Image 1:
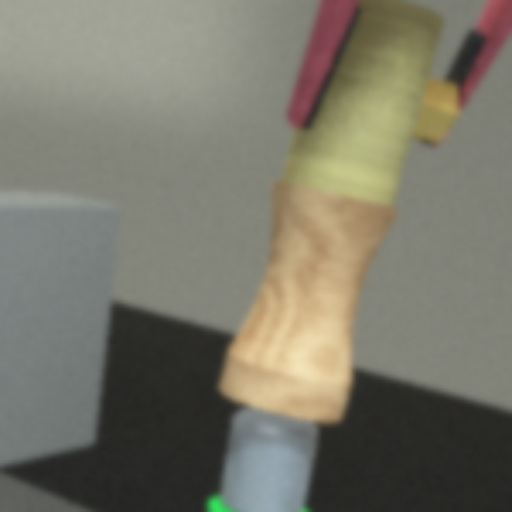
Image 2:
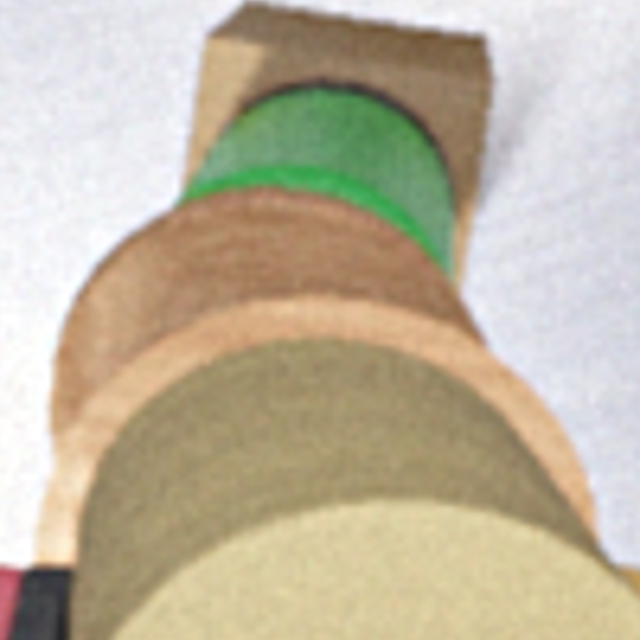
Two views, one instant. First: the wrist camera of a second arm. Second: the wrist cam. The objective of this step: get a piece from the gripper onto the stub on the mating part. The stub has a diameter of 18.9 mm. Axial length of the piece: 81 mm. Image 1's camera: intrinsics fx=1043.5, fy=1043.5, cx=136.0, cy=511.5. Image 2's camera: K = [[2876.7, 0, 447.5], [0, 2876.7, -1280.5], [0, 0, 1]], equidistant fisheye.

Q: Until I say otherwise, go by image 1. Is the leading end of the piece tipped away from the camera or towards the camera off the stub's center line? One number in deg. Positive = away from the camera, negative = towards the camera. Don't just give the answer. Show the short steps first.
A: If it were straight, the piece would be seen about 76° from end-on
It's seen about 81° from end-on
Its back end leans 81 - 76 = 5° away from the camera, so its leading end points towards the camera
Answer: -5

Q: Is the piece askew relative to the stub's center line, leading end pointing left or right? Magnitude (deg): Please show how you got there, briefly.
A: Leading end at [279, 403]
50 mm back along its center line: [342, 170]
If it were straight, that would be at [322, 166]
The difference has a component of 20.3 px right
At about 4.93 px/mm, that's 20.3 / 4.93 = 4.1 mm
Its back end leans asin(4.1 / 50) = 5° that way, so its leading end points left
Answer: 5° left
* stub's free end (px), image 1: [277, 417]
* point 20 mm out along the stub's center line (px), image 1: [293, 328]
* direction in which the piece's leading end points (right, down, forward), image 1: [-0.22, 0.93, 0.29]
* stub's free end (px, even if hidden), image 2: [269, 379]
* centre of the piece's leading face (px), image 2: [266, 390]
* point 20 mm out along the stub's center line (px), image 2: [248, 444]
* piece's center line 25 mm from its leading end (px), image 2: [291, 475]
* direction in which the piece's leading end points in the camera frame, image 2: [-0.12, 0.37, 0.92]
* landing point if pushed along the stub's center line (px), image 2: [269, 381]
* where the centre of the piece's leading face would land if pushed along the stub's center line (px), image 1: [277, 417]
